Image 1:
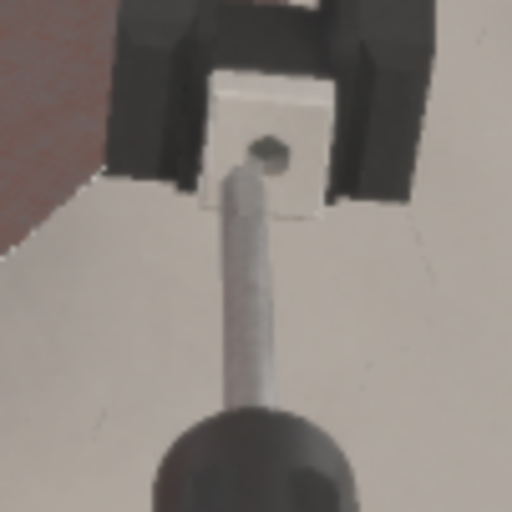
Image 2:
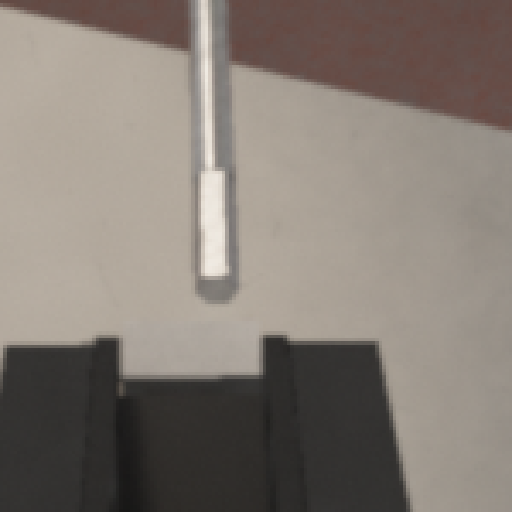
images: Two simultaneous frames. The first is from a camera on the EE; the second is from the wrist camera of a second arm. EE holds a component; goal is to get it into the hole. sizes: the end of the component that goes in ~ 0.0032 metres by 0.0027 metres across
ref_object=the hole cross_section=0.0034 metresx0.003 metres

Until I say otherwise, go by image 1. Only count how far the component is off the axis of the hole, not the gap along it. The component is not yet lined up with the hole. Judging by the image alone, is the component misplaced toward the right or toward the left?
Toward the left
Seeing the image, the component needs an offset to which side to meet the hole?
The right
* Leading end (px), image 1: (242, 184)
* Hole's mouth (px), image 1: (267, 157)
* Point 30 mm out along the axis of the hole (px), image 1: (277, 324)
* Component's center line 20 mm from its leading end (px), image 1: (247, 296)
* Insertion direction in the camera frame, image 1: [0.01, -0.23, 0.97]
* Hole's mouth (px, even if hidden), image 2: (191, 364)
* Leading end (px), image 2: (217, 291)
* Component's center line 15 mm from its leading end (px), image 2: (212, 135)
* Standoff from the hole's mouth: 6 mm
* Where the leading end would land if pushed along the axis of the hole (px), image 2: (219, 363)
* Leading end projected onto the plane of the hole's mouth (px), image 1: (241, 154)
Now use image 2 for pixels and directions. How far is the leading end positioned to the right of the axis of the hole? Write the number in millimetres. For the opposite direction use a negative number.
+2
